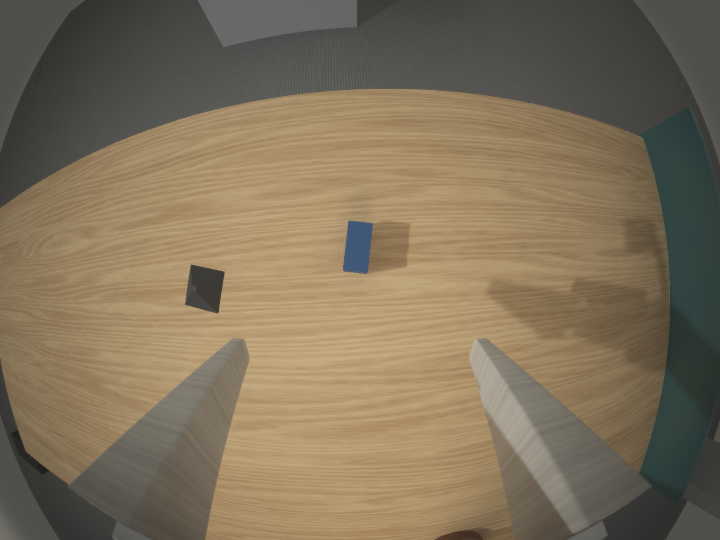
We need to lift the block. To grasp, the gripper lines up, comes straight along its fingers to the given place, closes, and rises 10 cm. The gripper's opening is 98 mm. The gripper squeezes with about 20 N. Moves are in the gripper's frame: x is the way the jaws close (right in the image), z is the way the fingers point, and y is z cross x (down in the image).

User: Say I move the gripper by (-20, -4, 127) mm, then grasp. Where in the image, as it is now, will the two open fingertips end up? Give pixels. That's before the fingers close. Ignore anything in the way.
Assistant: (275, 237) and (396, 236)

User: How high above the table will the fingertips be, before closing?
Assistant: 39 mm

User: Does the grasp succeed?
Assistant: No
